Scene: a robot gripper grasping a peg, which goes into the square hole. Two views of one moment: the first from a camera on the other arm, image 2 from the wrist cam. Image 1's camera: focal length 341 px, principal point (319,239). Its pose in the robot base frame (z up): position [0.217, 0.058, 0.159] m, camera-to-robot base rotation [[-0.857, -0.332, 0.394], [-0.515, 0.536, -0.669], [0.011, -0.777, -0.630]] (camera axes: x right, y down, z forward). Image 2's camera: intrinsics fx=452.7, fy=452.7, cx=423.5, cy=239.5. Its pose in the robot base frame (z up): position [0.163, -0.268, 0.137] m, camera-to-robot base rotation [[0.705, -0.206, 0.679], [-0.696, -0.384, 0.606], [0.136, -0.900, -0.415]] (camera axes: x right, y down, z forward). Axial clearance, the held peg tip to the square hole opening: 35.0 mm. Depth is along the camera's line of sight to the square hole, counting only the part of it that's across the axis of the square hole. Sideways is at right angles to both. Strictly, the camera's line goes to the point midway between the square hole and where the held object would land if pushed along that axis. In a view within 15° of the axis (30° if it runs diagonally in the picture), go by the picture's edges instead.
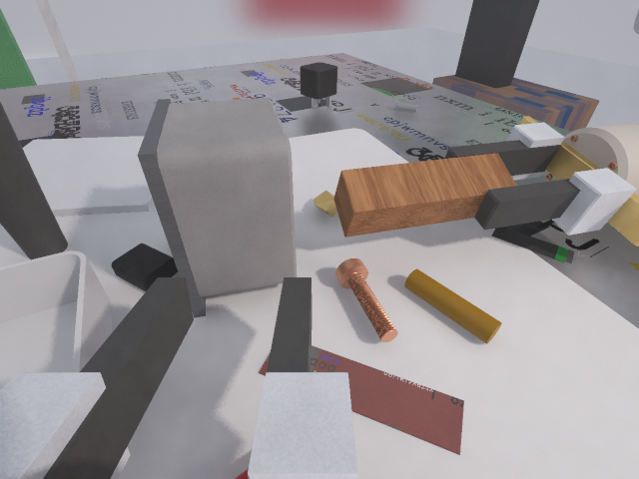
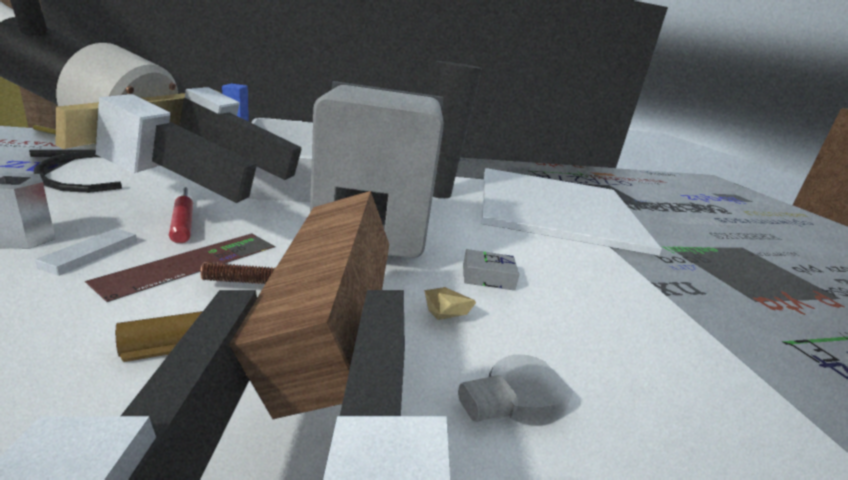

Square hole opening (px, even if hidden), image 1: (287,223)
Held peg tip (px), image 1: (342,204)
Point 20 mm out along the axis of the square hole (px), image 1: (319,219)
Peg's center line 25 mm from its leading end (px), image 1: (380,199)
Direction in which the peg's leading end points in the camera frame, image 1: [-0.97, 0.15, -0.20]
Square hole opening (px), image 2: (360,215)
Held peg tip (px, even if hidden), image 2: (352,225)
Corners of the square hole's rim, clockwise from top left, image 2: (335,187), (388,194), (383,241), (332,235)
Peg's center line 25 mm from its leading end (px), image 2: (344,247)
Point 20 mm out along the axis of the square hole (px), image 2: (355,228)
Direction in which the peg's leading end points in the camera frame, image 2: [0.00, -0.42, 0.91]
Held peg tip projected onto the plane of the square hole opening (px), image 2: (361,201)
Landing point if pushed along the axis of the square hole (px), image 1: (286,212)
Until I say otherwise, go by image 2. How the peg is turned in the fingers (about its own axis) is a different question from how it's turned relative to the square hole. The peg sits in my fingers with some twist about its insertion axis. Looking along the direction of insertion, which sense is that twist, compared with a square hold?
Counterclockwise
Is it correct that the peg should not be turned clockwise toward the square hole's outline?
No
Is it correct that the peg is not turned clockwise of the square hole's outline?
Yes
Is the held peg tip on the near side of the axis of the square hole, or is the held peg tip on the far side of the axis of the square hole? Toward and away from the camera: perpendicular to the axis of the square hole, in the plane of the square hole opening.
Near side
